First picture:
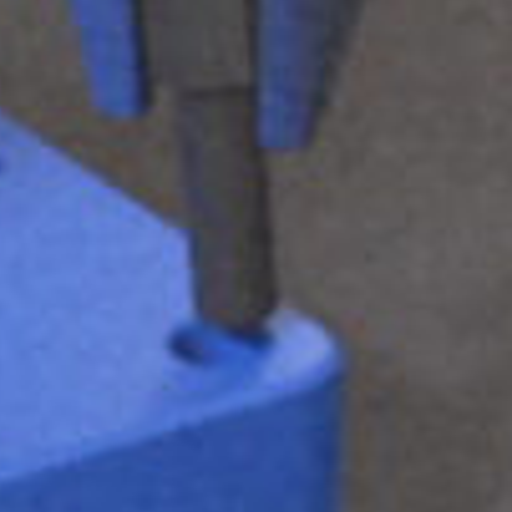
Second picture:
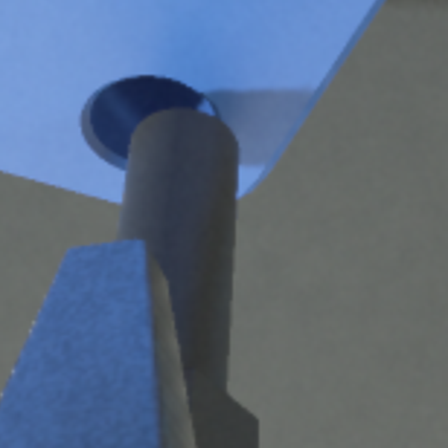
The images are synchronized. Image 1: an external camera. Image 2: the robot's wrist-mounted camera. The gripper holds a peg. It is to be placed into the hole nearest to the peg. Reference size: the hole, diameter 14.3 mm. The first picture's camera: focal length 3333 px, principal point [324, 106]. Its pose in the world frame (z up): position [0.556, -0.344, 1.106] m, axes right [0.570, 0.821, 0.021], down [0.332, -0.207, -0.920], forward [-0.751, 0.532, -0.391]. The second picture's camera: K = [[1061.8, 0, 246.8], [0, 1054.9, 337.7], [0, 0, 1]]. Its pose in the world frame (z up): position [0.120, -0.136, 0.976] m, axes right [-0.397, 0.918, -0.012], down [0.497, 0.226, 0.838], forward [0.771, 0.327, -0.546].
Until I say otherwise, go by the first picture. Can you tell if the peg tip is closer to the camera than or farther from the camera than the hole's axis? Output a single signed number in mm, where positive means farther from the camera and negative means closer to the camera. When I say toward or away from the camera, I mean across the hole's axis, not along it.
3.2
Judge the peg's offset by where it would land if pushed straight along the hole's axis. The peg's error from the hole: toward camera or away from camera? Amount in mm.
Away from camera, 3.2 mm.
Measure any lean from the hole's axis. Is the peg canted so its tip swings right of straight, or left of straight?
Right
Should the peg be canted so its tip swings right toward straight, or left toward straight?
Left
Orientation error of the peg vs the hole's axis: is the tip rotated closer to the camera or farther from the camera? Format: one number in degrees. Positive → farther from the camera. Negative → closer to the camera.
-2
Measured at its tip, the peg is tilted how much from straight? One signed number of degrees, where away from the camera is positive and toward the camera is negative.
-2°
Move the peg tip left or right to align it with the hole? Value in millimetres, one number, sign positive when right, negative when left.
-2.1
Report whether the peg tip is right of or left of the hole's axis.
Right
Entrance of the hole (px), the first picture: [221, 341]
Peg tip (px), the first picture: [236, 315]
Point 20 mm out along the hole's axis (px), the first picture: [222, 213]
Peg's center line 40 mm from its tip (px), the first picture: [213, 51]
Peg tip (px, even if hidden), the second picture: [185, 145]
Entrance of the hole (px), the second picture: [152, 128]
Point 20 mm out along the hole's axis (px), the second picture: [140, 269]
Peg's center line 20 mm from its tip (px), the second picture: [172, 278]
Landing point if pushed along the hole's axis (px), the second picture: [186, 129]
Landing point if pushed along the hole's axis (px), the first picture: [236, 331]
